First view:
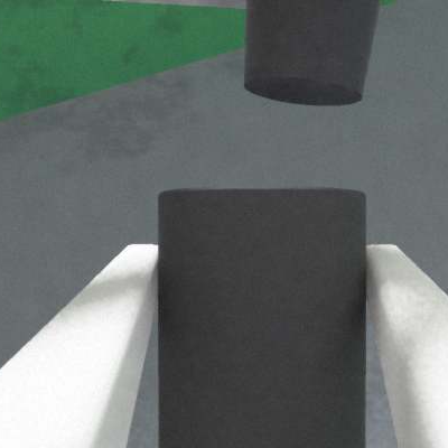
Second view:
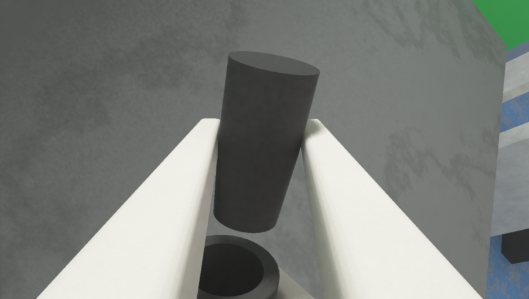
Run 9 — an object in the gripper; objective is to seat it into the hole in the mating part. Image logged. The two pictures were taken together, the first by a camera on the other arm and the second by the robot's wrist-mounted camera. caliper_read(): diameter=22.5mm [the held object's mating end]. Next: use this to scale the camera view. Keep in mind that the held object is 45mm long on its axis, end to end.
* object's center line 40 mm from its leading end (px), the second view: (270, 82)
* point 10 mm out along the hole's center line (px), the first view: (262, 130)
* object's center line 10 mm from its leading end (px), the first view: (309, 29)
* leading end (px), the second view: (245, 215)
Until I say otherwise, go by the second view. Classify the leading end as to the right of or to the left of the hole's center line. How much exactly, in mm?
right, 3.9 mm
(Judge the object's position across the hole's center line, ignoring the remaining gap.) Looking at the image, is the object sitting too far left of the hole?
No
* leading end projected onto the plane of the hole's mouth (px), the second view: (239, 258)
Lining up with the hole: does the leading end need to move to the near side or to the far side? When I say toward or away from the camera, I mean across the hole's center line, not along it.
near side
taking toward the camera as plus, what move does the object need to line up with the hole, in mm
+5.2 mm
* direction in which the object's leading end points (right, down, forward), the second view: [-0.18, 0.92, 0.36]
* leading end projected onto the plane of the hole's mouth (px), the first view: (302, 194)
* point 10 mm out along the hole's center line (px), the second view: (228, 241)
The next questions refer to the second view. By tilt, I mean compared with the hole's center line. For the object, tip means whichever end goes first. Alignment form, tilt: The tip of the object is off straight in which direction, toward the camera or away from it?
The tip is off straight by 6° toward the camera.
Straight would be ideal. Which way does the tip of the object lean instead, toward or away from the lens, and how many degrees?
Toward the lens, 6°
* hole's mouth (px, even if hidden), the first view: (262, 193)
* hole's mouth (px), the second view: (225, 268)
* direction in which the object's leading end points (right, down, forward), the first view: [-0.11, 0.99, -0.01]
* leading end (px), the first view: (302, 92)
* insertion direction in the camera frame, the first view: [0.00, 1.00, 0.02]
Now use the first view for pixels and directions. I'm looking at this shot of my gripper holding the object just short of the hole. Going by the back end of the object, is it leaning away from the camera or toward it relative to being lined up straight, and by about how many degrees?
Away from the camera, 2°
